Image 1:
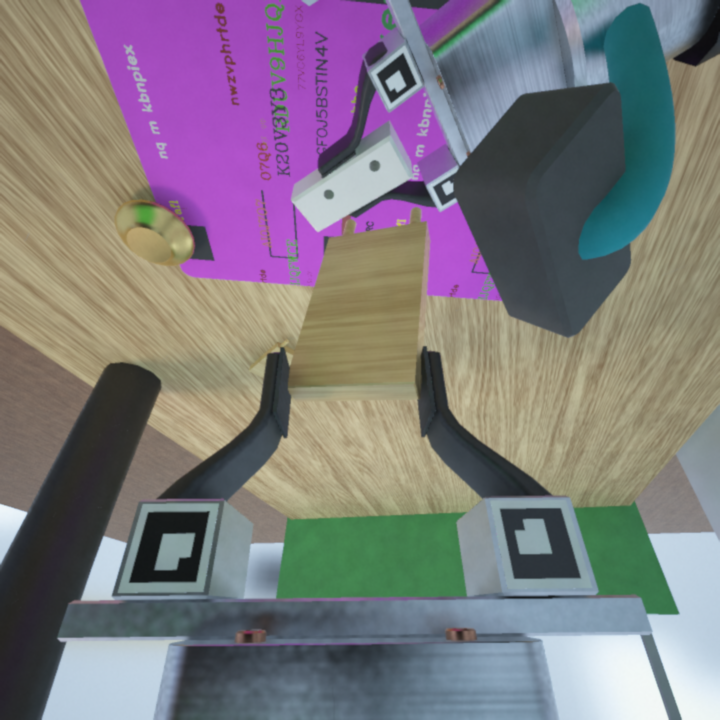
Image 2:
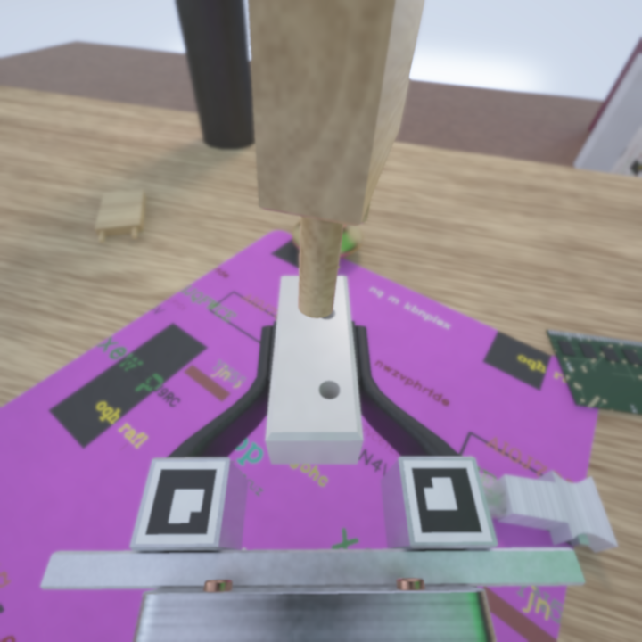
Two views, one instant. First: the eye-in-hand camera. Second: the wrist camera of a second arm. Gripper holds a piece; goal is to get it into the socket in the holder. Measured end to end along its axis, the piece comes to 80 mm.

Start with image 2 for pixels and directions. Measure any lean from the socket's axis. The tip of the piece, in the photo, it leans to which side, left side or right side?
left
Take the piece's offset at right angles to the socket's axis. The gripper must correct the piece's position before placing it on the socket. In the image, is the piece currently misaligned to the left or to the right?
To the right
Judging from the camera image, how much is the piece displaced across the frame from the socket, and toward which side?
1.2 mm toward the right
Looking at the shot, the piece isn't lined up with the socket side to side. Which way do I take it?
Left
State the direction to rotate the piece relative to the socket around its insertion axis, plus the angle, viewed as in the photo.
counterclockwise, 16°
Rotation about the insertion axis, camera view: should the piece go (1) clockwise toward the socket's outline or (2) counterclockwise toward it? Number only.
2
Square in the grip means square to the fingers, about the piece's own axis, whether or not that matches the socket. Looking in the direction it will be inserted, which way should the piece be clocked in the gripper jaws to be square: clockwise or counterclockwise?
Clockwise
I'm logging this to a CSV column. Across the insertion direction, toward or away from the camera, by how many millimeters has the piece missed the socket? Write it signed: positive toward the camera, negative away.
16.4
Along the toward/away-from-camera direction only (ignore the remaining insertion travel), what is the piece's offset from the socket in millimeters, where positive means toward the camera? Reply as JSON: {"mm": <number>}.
{"mm": 16.4}
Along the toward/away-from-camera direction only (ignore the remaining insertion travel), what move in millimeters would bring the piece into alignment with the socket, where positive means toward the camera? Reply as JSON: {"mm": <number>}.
{"mm": -16.4}
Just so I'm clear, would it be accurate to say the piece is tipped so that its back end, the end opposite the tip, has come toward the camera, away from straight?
No
